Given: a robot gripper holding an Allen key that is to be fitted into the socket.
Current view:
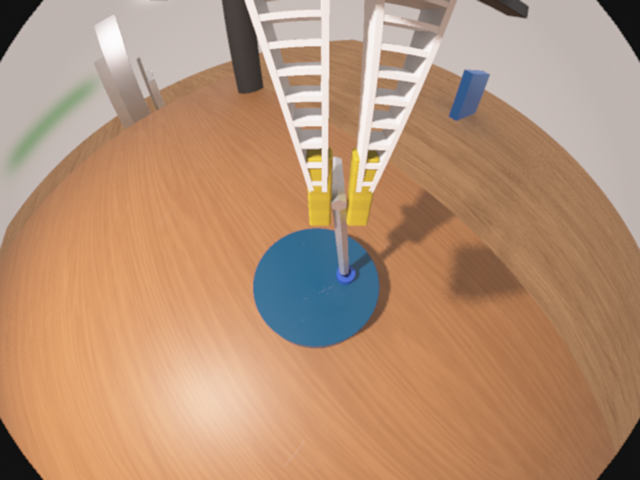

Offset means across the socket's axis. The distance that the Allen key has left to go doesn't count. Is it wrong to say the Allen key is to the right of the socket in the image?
Yes

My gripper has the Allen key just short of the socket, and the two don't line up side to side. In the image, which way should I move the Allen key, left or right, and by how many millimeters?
Right, 2 mm

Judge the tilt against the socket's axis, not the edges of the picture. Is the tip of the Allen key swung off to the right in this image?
Yes.

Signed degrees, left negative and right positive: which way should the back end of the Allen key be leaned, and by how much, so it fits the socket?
+7°

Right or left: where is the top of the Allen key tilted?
left
